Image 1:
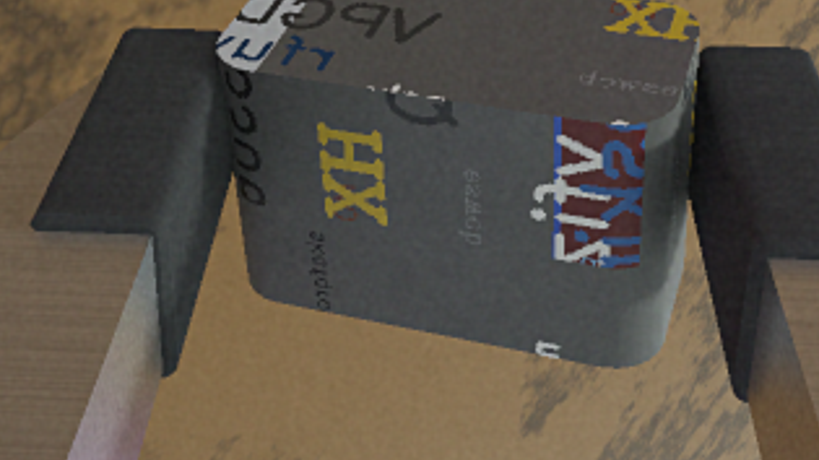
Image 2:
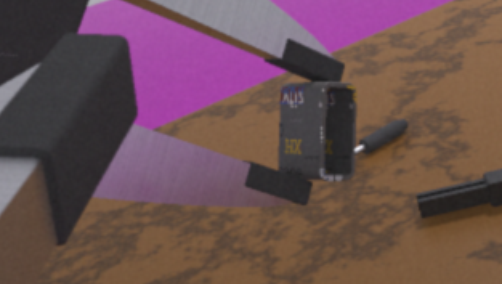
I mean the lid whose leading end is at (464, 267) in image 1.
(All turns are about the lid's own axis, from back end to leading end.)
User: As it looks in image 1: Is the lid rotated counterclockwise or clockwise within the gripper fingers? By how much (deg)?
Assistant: Clockwise, 16°
